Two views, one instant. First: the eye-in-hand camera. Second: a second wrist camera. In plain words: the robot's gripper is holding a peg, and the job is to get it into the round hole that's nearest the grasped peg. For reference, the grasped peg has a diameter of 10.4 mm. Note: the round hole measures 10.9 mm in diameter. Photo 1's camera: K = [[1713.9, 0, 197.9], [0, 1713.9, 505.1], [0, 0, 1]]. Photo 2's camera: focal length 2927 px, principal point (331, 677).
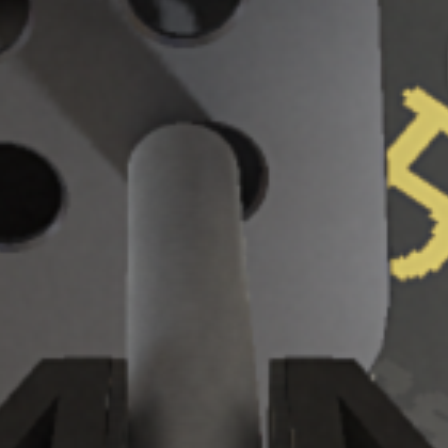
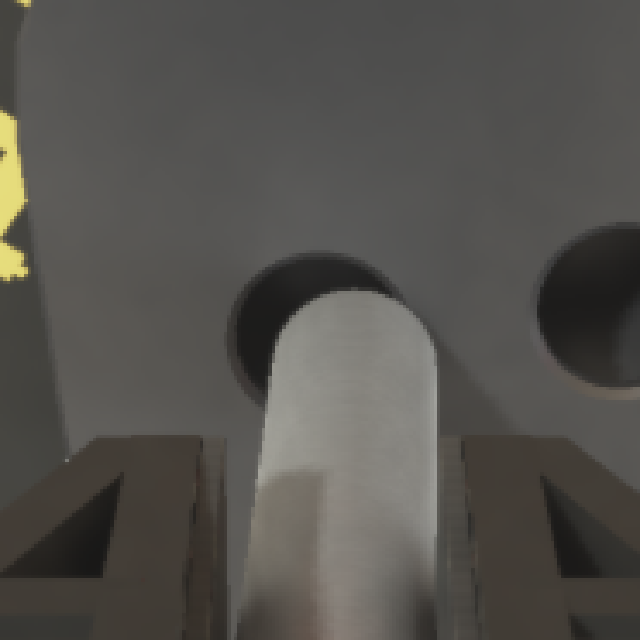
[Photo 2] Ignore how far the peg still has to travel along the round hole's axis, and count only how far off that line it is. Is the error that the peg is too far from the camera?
Yes

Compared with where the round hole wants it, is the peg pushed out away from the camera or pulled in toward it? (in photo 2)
Pushed out

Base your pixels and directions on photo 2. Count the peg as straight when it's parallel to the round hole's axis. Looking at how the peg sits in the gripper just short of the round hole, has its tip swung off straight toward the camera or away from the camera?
Its tip has swung 2° away from the camera.

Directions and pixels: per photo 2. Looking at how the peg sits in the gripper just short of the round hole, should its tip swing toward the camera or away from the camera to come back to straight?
Its tip should swing 2° toward the camera.

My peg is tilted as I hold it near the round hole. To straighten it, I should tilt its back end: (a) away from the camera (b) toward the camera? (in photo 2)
a

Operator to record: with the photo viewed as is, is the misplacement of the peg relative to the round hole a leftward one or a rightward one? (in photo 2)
Rightward

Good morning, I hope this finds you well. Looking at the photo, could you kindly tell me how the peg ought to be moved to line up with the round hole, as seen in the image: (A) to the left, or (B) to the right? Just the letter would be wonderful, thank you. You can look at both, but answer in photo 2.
A
